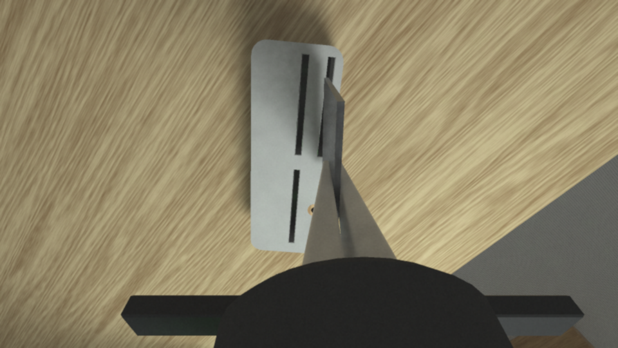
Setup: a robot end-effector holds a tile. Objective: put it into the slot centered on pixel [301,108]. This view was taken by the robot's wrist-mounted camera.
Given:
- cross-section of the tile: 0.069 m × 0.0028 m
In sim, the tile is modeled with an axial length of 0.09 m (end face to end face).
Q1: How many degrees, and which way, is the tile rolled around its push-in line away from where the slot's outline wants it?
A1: 5° counterclockwise.

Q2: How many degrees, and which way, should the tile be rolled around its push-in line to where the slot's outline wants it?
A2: 5° clockwise.

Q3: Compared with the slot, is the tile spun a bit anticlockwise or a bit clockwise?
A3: anticlockwise

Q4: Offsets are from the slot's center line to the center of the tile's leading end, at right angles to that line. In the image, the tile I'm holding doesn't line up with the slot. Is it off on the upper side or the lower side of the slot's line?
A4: lower

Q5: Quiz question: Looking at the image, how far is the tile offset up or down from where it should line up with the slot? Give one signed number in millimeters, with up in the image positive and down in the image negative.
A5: -13 mm

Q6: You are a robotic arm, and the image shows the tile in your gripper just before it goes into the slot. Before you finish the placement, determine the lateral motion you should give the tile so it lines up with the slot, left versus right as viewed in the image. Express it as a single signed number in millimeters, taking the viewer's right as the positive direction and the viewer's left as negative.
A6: -16 mm

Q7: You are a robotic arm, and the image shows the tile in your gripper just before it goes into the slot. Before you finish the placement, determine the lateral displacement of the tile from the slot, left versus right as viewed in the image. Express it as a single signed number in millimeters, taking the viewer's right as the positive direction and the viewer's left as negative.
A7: +16 mm
